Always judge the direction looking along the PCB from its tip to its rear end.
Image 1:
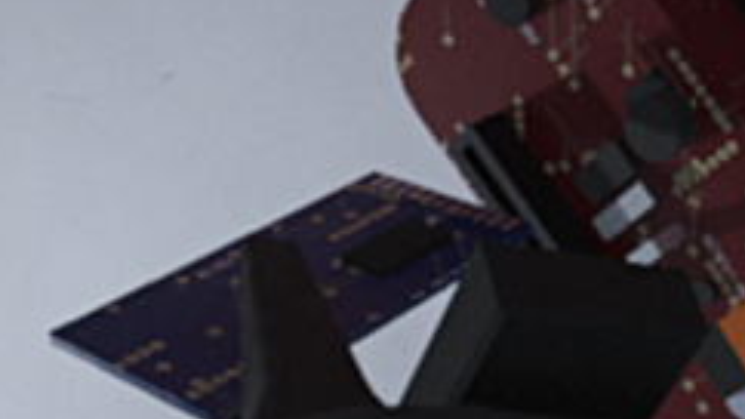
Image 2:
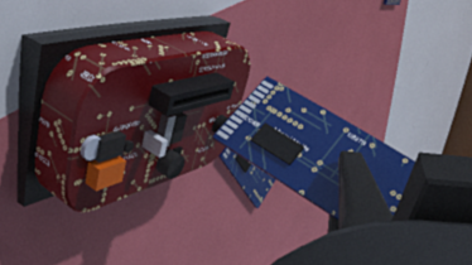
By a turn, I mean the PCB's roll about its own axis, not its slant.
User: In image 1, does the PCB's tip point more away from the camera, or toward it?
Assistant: Away
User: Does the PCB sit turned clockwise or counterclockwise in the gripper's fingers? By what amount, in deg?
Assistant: Clockwise, 23 degrees
